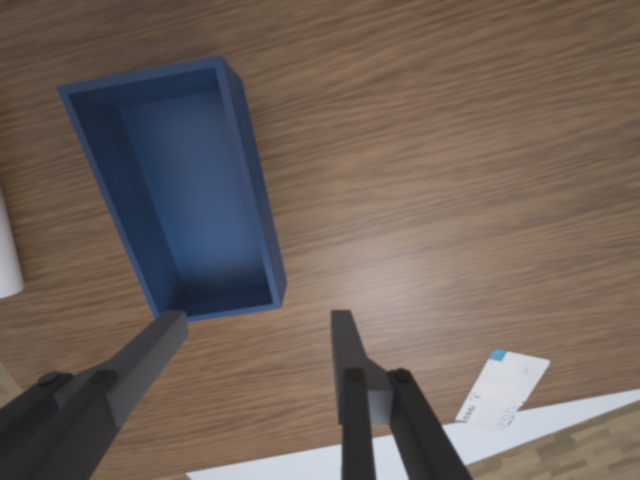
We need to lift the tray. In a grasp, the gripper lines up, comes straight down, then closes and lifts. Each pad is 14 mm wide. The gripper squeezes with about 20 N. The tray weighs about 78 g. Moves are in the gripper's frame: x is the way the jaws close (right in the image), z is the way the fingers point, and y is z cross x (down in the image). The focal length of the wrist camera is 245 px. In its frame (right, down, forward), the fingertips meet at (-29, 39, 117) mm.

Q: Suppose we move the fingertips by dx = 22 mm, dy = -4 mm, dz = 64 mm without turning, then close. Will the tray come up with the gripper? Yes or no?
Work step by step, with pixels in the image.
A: Open fingertips: (261, 263) and (356, 262)
Their height above the table: 6 mm
Way in: clear.
The fingers overlap it by 29 mm from their tips.
Width at the pads: 8 mm
Once gripped, the pads press on it head-on.
Weight: about 78 g
Center of mass: (202, 206), 63 mm horizontally from the middle of where it's gripped
The pads can hold that.
Answer: Yes
